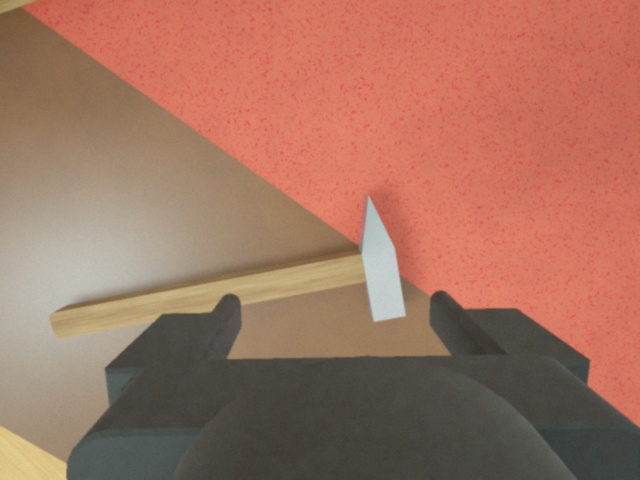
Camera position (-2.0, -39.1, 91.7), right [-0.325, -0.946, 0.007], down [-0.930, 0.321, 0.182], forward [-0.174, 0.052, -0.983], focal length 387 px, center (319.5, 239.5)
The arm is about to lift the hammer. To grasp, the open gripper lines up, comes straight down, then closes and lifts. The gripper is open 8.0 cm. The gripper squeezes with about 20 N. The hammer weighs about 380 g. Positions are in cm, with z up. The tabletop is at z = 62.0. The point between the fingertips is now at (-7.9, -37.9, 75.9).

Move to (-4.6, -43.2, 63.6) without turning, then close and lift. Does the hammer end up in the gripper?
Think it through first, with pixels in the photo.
Open fingertips: (327, 185) and (438, 184)
Their height above the table: 1.6 cm
Way in: clear.
The fingers overlap it by 0.7 cm from their tips.
They only catch its edge, so the first finger pushes it aside.
Answer: No.
